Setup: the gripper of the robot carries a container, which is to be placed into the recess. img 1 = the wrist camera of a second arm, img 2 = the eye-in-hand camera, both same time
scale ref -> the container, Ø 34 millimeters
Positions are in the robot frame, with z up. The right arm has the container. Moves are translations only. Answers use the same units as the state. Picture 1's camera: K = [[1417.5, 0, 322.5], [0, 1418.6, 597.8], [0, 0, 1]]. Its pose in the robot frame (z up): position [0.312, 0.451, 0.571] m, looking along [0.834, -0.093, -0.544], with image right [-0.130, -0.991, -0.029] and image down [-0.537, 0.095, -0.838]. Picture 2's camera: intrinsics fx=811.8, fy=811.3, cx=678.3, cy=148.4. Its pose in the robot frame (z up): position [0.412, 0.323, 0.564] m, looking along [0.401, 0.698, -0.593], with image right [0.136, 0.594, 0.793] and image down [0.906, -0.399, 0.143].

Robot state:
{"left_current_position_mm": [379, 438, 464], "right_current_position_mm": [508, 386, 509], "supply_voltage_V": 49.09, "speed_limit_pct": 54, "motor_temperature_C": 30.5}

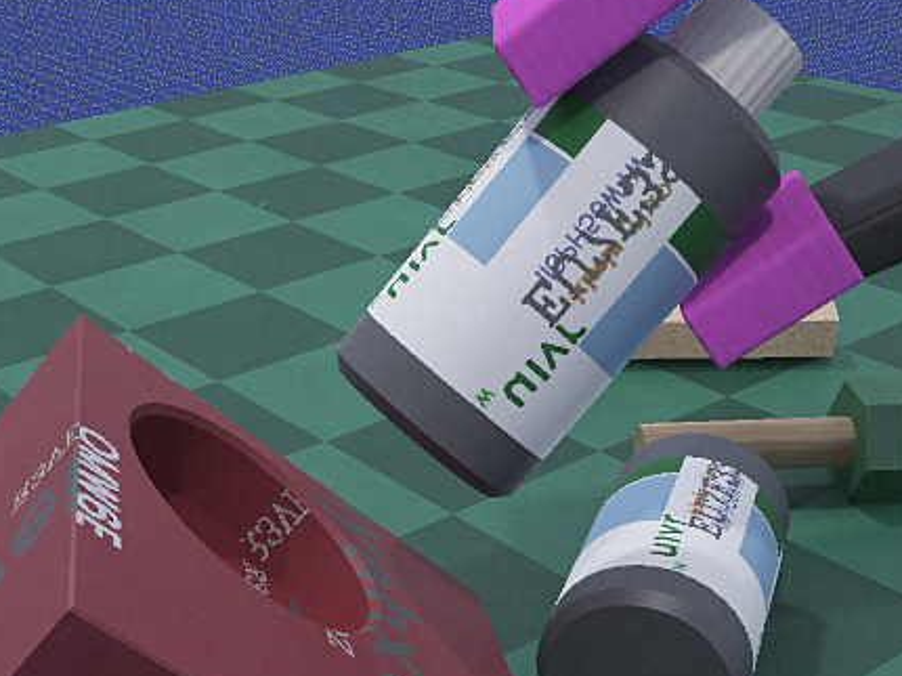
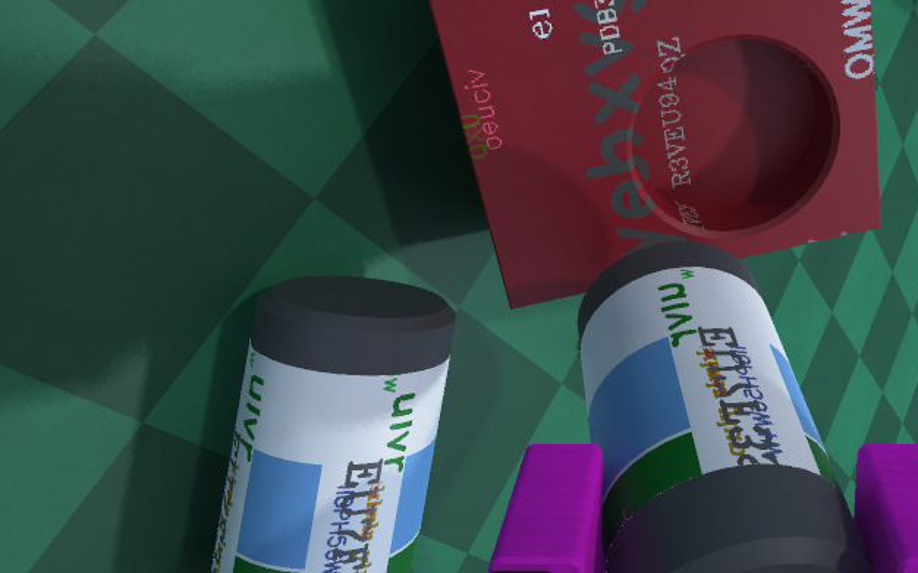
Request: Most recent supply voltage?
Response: 49.09 V
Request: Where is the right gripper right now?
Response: [508, 386, 509]
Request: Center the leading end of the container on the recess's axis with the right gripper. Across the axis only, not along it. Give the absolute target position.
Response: [485, 401, 522]
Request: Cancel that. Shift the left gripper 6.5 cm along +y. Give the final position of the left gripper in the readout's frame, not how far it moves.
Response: [379, 503, 464]
